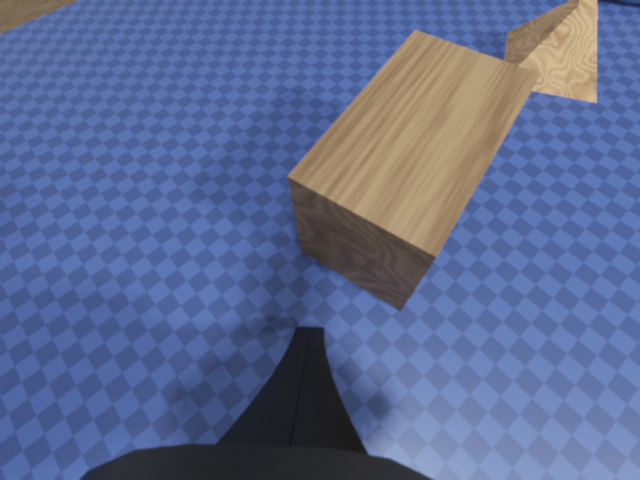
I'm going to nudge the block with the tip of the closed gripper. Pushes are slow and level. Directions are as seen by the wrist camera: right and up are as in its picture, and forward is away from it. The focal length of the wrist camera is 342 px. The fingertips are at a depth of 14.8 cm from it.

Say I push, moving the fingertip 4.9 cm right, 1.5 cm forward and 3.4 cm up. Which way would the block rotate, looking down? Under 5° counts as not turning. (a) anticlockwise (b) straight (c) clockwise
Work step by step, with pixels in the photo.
The push goes from [310, 330] to [414, 251].
In the photo, it goes mostly right.
The center of mass is at [407, 172]. Projected to the push's height, it's at [400, 197].
The push's line passes below the center of mass.
Pushing right, below the center of mass, turns it counterclockwise.
Answer: a

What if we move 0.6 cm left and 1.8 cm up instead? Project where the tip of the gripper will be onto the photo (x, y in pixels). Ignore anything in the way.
[296, 289]
